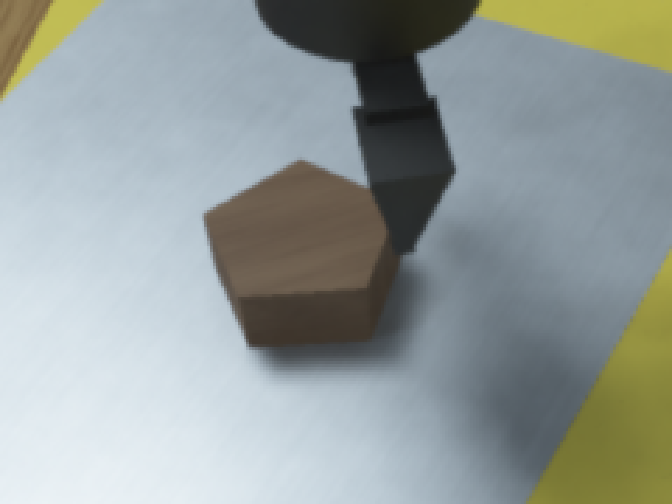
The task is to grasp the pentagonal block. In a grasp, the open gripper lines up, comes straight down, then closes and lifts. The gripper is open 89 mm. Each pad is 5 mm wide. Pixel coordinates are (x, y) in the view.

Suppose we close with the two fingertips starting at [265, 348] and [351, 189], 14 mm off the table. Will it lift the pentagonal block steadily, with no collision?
Yes.
